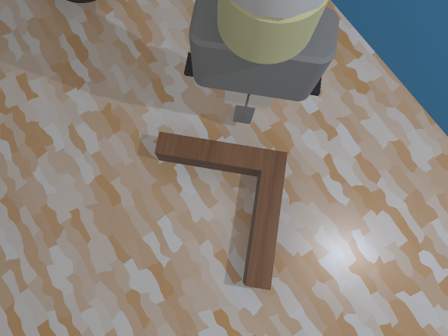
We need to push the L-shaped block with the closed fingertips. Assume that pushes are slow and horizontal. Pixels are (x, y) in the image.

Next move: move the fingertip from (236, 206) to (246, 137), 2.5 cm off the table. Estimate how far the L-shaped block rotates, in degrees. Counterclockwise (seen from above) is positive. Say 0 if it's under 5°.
0
